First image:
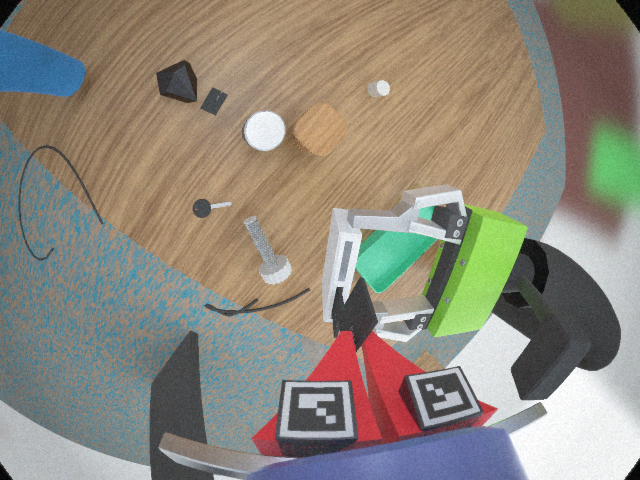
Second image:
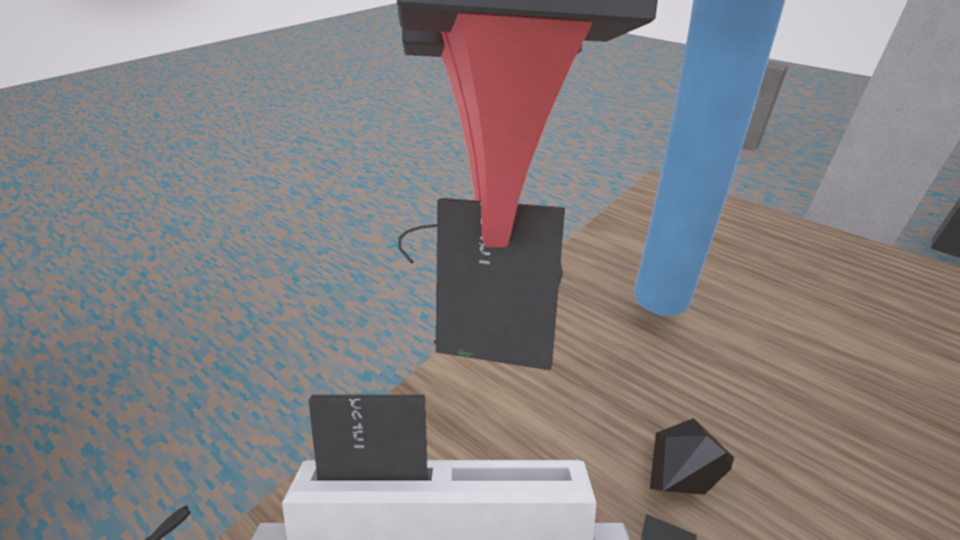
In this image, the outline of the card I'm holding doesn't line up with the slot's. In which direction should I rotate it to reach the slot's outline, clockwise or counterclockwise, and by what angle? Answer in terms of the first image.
Counterclockwise, 16°.

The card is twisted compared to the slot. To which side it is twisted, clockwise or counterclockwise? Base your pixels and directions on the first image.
Clockwise

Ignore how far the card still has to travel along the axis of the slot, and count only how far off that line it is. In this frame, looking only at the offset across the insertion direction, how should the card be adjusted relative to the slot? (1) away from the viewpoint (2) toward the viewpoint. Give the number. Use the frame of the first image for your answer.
2

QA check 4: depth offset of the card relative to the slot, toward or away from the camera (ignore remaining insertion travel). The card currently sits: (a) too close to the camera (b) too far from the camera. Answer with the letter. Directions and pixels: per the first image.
b

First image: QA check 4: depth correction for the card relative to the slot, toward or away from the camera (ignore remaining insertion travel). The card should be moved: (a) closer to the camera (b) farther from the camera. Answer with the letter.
a

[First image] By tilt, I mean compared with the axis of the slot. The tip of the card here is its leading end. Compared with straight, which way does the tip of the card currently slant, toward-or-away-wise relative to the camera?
Away from the camera

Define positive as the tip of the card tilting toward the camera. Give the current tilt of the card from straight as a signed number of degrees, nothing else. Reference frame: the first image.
-2

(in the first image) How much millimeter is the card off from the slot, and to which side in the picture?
1 mm to the left

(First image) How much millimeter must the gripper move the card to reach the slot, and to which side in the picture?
1 mm to the right

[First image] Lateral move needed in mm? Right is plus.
1 mm

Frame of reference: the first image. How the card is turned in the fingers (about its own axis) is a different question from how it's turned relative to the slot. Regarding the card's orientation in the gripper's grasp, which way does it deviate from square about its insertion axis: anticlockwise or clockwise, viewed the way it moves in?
Clockwise
